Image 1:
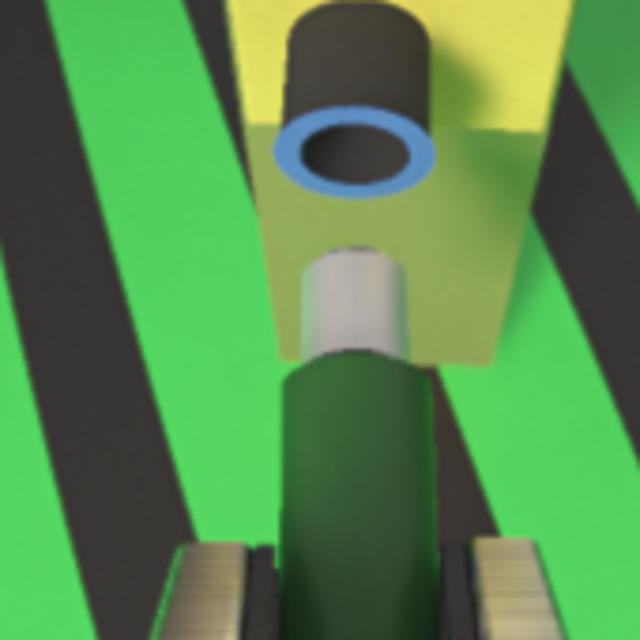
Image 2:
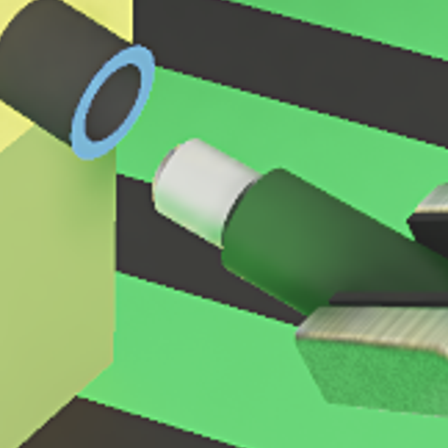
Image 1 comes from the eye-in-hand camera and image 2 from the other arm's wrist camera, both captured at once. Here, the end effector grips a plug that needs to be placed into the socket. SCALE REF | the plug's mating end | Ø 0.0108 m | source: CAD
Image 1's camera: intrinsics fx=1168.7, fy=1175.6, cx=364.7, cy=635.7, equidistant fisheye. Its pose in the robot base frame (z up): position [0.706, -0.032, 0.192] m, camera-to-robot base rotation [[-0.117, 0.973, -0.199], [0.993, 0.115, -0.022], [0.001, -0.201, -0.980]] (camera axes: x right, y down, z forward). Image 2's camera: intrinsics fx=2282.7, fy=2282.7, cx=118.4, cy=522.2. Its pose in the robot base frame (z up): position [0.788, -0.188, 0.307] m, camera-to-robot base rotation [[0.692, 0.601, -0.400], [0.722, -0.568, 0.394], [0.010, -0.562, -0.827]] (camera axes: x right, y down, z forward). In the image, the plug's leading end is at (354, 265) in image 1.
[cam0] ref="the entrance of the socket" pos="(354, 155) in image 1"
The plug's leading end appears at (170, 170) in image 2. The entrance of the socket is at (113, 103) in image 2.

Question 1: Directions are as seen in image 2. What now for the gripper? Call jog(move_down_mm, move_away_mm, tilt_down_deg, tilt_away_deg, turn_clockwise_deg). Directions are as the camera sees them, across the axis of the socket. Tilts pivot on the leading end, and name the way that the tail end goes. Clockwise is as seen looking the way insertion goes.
jog(-3.3, -5.0, 3, 0, 0)
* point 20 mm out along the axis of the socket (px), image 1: (347, 328)
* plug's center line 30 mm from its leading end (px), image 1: (358, 544)
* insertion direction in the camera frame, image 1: [0.03, -0.98, 0.20]
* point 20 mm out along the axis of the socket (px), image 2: (232, 179)
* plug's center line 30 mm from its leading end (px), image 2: (358, 277)
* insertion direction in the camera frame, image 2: [-0.75, -0.55, 0.36]
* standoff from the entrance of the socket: 9.7 mm
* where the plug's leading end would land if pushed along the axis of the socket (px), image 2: (114, 134)
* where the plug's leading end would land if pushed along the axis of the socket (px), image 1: (357, 187)

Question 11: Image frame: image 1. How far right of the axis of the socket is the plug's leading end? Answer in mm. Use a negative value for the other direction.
0.4
